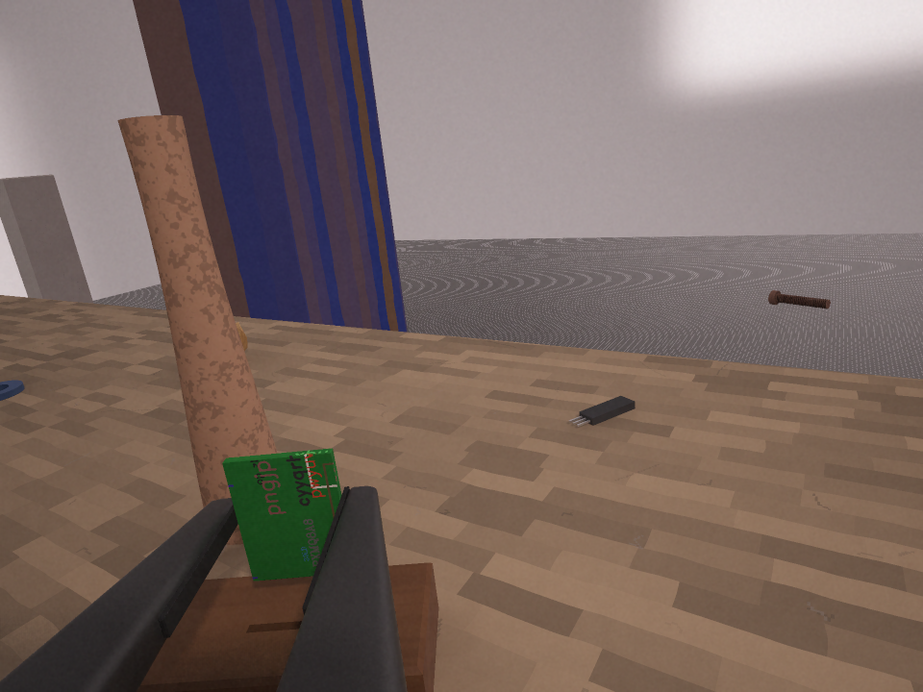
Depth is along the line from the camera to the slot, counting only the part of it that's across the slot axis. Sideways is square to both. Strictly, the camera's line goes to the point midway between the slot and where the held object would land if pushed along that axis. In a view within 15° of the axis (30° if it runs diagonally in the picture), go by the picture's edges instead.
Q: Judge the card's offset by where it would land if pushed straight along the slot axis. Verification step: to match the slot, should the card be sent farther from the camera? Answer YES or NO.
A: NO
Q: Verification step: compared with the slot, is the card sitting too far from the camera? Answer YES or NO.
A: YES
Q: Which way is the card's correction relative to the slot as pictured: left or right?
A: Left
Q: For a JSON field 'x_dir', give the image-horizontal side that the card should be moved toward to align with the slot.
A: left
